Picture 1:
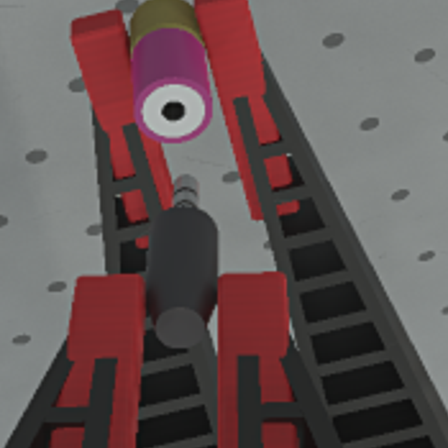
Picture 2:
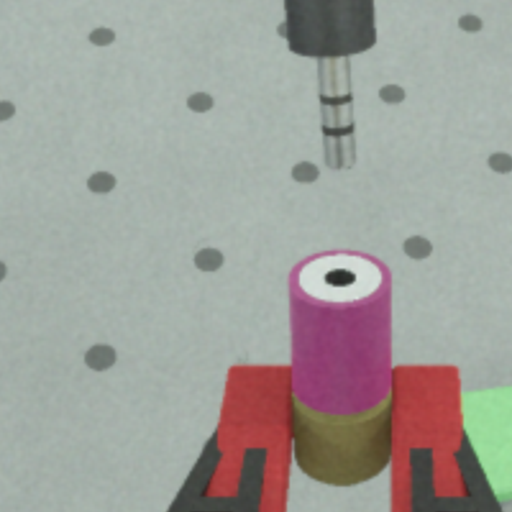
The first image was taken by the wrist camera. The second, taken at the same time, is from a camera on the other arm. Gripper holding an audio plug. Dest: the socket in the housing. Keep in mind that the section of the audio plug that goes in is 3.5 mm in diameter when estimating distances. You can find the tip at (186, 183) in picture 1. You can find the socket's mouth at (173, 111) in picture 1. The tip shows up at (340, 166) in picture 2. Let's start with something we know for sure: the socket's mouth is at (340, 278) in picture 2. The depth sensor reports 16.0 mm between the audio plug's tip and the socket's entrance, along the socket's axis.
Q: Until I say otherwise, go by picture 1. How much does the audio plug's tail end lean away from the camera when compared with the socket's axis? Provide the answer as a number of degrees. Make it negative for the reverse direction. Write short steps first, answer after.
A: If it were straight, the audio plug would be seen about 36° from end-on
It's seen about 30° from end-on
Its tail end leans 36 - 30 = 6° nearer to the camera, so its tip points further from the camera
So: -6

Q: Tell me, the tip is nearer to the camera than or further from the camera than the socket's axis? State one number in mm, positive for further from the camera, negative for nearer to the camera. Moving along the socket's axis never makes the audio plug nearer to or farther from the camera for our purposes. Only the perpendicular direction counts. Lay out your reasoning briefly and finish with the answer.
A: Picture 1: tip at (186, 183), socket at (173, 111)
Picture 2: tip at (340, 166), socket at (340, 278)
Let g be the gap along the axis, d the offset away from picture 1's camera, and s the offset to the right in picture 1
s ≈ 0.7 mm
In picture 1 it looks 10.4 mm out along the axis: 0.54 g + 0.84 d = 10.4
In picture 2 it looks 12.0 mm out along the axis: 0.83 g - 0.55 d - 0.11 s = 12.0
Solving: g = 16.0 mm, d = 2.1 mm
So: 2.1

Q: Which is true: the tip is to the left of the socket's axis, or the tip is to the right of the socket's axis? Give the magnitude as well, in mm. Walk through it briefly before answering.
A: Tip at (186, 183), socket at (173, 111)
Gap along the axis ≈ 16.0 mm
Pushed straight in, it lands at (179, 121)
Its miss has a component of 4.7 px to the right
Scale that way ≈ 6.63 px/mm
Offset = 4.7 / 6.63 = 0.7 mm
So: Right, 0.7 mm

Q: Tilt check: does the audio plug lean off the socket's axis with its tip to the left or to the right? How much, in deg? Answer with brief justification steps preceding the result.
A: Tip at (186, 183)
30 mm back along its center line: (181, 303)
If it were straight, that would be at (201, 322)
The difference has a component of 17.7 px to the left
At about 8.04 px/mm, that's 17.7 / 8.04 = 2.2 mm
Its tail end leans asin(2.2 / 30) = 4° that way, so its tip points to the right
So: Right, 4°

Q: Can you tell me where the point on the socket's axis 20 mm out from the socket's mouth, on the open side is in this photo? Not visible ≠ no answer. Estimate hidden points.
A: (181, 188)

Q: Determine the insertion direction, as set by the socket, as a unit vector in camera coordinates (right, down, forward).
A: [-0.12, -0.52, 0.84]

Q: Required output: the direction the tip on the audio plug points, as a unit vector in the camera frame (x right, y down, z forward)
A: [-0.04, -0.43, 0.90]

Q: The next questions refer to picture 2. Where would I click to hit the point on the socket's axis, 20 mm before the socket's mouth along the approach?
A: (337, 124)

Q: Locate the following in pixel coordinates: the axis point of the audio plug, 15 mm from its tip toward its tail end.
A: (331, 34)

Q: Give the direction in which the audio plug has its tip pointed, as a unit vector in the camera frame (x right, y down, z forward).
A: [0.05, 0.93, 0.37]

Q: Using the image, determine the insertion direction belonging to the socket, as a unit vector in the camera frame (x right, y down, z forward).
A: [0.00, 0.88, 0.47]

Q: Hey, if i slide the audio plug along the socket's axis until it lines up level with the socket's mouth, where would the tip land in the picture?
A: (342, 288)
